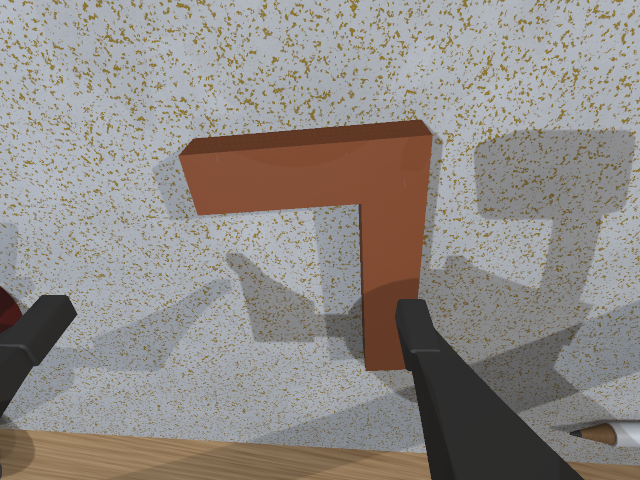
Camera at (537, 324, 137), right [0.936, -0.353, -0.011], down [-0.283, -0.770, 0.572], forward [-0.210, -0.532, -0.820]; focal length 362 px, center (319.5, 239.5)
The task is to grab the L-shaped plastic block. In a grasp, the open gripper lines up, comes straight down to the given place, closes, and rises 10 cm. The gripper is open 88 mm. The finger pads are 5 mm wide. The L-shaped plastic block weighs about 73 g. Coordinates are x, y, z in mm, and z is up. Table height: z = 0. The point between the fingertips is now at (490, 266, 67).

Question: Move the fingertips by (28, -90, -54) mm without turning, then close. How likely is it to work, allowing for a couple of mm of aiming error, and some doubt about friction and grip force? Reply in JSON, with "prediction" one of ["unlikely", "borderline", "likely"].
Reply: {"prediction": "likely"}
